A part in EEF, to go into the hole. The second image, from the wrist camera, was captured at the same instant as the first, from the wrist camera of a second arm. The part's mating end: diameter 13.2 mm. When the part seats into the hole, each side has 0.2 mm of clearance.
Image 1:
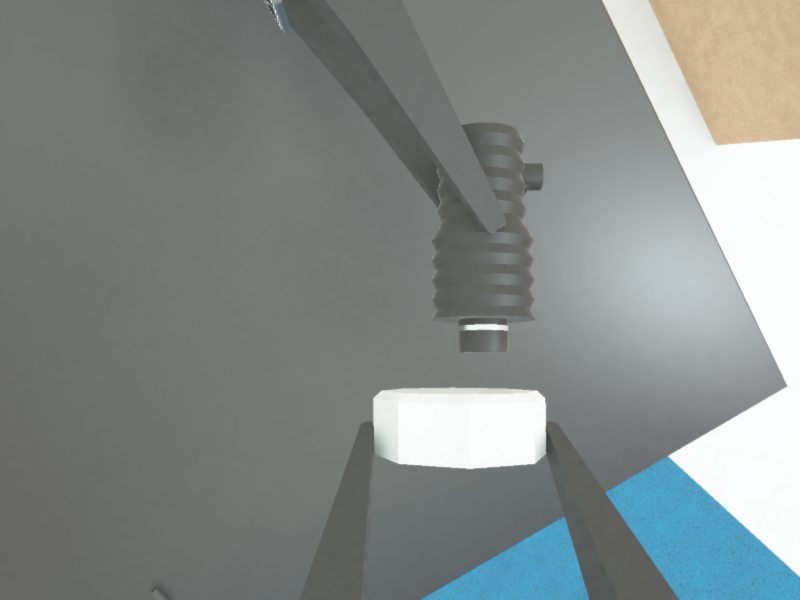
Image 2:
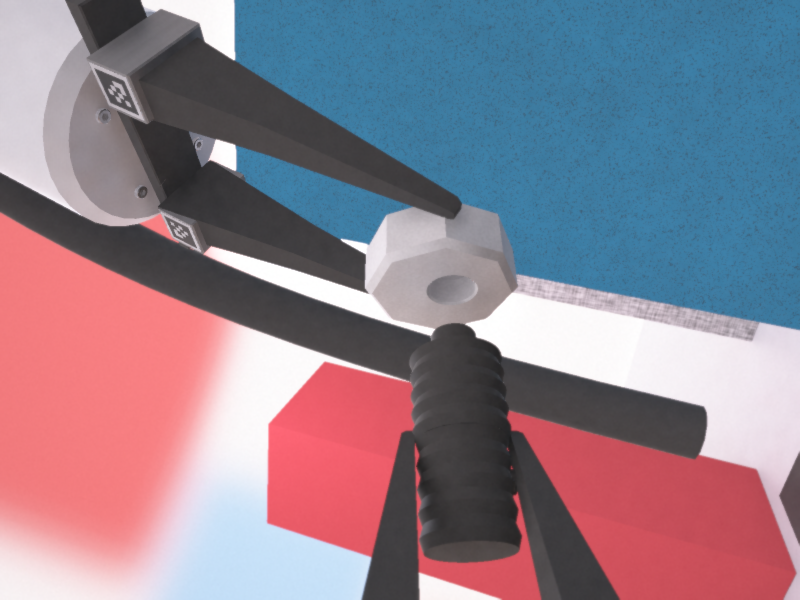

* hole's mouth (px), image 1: [454, 390]
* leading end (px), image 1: [483, 352]
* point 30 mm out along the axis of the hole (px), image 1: [453, 278]
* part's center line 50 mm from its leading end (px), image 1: [480, 171]
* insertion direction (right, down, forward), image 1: [0.00, 0.99, -0.11]
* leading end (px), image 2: [453, 334]
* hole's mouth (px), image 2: [452, 290]
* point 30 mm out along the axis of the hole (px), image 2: [458, 384]
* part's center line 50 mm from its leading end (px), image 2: [467, 510]
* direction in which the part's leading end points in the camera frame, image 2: [-0.02, -0.82, 0.57]
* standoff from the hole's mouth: 10 mm
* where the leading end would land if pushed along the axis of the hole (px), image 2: [451, 306]
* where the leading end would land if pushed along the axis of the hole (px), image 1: [484, 390]
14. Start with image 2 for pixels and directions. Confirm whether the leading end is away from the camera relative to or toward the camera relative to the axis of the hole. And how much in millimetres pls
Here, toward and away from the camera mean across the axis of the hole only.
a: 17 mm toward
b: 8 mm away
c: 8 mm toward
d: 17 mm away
b
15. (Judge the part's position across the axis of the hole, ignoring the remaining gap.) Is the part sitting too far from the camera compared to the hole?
Yes
